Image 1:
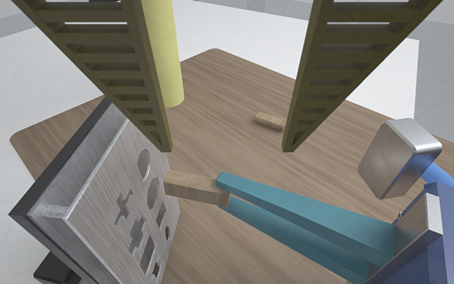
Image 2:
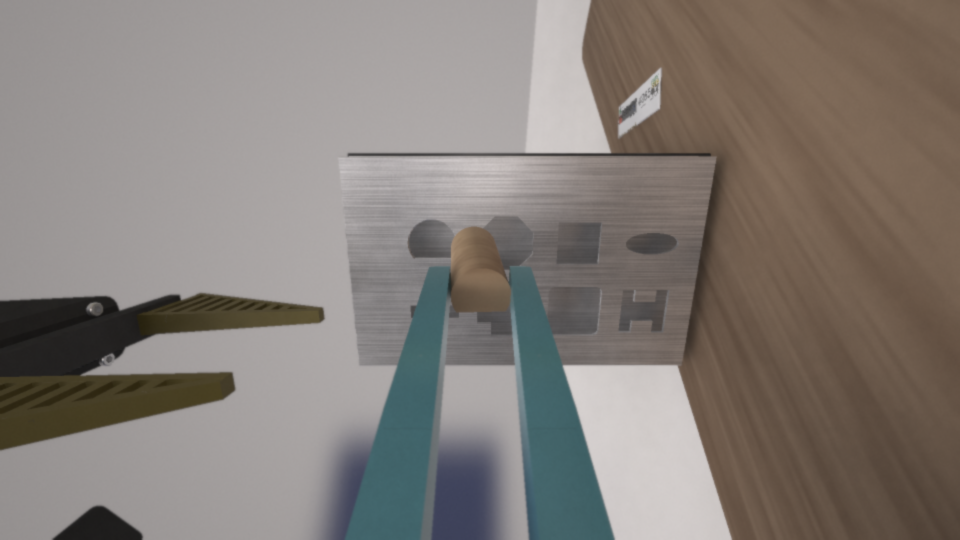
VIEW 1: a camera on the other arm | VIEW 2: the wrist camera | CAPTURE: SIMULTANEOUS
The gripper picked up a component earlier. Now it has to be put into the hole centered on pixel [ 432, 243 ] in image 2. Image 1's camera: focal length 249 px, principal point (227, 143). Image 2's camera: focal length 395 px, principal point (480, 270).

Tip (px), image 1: (167, 182)
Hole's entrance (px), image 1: (144, 165)
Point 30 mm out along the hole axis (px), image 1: (187, 168)
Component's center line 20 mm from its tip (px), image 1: (193, 187)
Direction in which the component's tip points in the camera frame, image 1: [-0.98, -0.18, 0.09]
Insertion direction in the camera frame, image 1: [-0.99, -0.08, 0.08]
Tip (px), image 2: (473, 248)
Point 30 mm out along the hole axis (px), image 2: (423, 261)
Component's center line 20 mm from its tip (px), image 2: (476, 265)
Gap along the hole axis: 13 mm
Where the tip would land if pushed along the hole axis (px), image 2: (473, 241)
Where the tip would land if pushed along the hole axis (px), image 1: (150, 181)
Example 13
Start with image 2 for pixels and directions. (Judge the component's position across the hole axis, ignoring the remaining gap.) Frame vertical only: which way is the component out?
Toward the top
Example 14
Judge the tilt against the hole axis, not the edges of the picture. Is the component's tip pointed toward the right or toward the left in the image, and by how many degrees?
Toward the left, 4°
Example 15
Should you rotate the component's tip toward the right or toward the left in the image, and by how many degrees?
Toward the right, 4°
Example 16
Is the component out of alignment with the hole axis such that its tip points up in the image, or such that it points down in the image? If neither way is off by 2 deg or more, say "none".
Up
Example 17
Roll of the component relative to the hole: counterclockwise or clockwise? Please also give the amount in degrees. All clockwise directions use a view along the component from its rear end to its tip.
0 deg
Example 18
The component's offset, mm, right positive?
19 mm
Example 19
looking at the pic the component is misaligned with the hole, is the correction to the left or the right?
to the left
